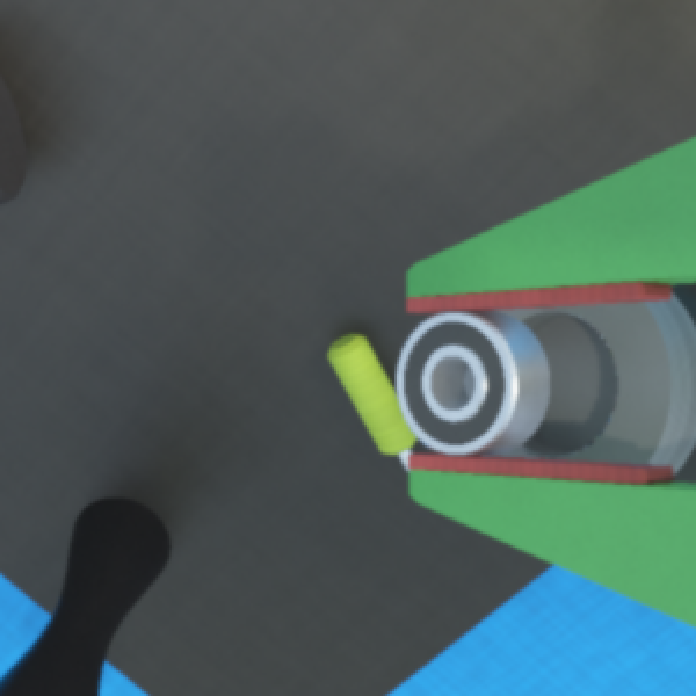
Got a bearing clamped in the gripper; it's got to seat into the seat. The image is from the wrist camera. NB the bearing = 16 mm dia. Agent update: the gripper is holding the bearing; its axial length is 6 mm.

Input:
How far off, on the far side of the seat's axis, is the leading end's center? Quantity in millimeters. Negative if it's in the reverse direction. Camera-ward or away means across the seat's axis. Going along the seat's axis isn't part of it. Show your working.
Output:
Leading end at (486, 382), seat at (548, 383)
Gap along the axis ≈ 7.5 mm
Pushed straight in, it lands at (529, 382)
Its miss has a component of 19.0 px away from the camera
Scale that way ≈ 7.67 px/mm
Offset = 19.0 / 7.67 = 2.5 mm
Answer: 2.5
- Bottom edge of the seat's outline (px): (550, 455)
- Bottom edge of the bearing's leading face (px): (488, 454)
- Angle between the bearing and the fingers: 89 degrees
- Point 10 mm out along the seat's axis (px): (490, 384)
